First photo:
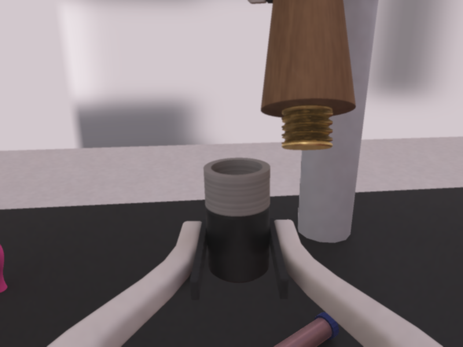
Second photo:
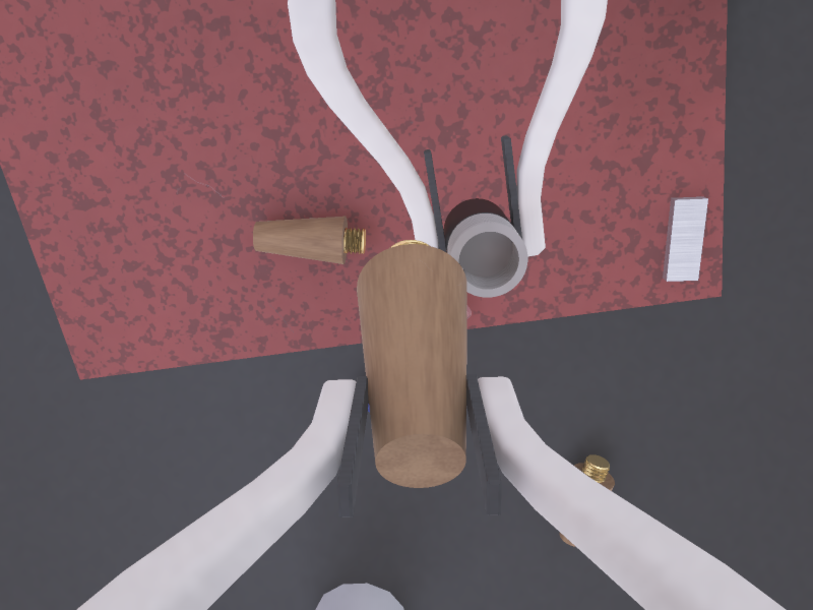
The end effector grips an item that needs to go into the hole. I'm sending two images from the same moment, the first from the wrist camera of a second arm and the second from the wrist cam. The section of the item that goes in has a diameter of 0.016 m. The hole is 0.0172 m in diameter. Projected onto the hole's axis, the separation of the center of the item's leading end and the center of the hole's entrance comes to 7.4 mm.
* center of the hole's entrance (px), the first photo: x=236, y=166
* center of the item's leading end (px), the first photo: x=306, y=147
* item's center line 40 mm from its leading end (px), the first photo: x=306, y=21
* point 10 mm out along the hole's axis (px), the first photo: x=236, y=137
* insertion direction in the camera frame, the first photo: [0.03, 0.95, 0.30]
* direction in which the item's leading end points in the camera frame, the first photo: [-0.01, 1.00, -0.04]
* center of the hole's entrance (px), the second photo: x=488, y=260
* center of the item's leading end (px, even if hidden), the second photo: x=410, y=262
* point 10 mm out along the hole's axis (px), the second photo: x=493, y=271
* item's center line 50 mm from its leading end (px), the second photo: x=417, y=403
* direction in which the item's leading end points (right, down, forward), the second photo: [-0.02, -0.64, 0.77]
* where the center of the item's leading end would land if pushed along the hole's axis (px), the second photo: x=410, y=254
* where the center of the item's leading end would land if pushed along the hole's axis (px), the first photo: x=305, y=170
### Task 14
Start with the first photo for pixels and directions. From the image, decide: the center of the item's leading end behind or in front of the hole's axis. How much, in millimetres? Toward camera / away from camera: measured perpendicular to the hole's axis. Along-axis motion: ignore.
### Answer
in front, 3.4 mm
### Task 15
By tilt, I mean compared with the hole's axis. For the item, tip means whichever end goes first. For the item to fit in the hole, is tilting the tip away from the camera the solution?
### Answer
Yes
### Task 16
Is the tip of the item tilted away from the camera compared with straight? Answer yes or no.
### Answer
no
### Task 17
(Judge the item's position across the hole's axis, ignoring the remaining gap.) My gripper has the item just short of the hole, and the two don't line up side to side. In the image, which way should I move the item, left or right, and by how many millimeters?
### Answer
Left, 22.2 mm
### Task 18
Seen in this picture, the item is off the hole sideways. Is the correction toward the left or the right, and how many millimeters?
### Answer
Toward the left, 22.2 mm
